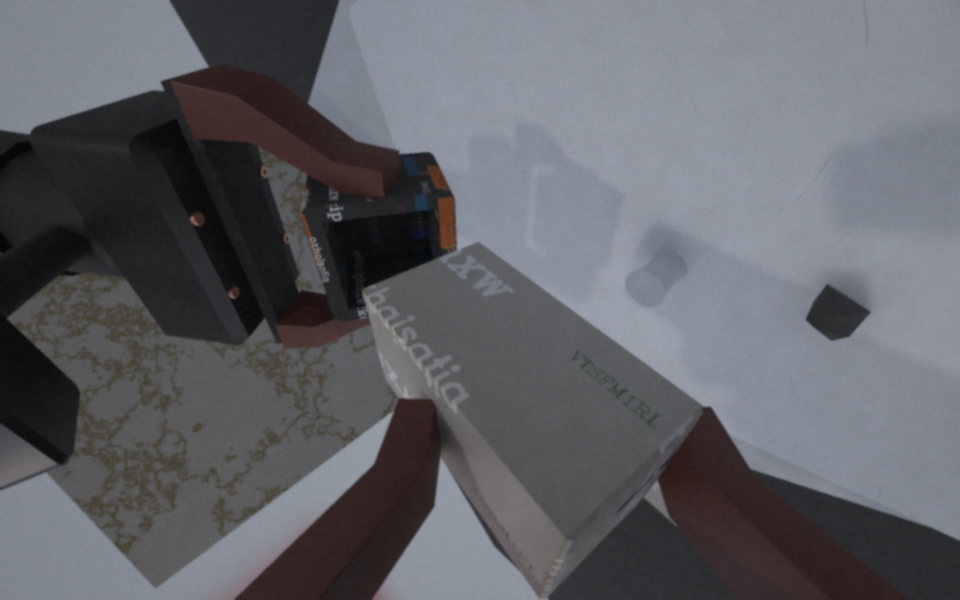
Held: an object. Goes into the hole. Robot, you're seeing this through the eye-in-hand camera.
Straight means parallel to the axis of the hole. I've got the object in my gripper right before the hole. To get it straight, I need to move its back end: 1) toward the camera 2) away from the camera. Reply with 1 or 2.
1

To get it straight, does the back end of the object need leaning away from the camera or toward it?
Toward the camera

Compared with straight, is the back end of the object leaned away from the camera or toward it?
Away from the camera

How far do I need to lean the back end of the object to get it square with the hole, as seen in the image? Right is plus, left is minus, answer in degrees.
-22°

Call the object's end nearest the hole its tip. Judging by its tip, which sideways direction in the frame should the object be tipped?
Right

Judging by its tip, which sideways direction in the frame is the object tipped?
Left

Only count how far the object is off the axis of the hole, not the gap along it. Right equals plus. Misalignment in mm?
10 mm

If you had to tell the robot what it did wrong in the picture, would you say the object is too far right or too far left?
I'd say it's too far right.

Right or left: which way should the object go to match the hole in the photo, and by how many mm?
Left, 10 mm
